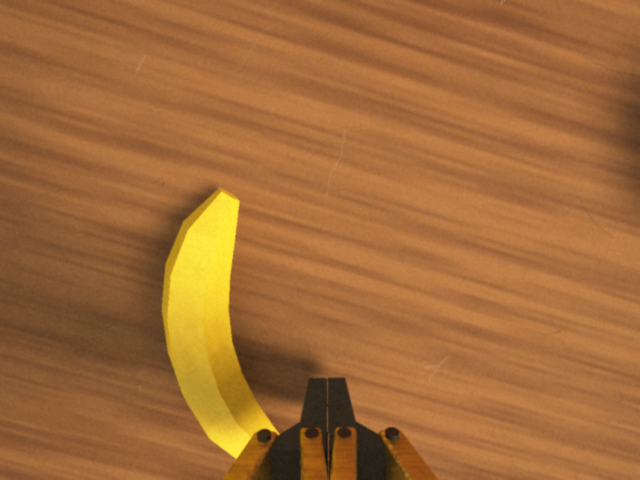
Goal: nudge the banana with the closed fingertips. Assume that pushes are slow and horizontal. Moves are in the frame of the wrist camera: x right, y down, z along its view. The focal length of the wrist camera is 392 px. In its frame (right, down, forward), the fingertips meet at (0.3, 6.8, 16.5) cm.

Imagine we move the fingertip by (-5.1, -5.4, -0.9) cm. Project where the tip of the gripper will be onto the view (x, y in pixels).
(198, 276)

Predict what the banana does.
It slides, and turns counterclockwise by about 15° (seen from above).
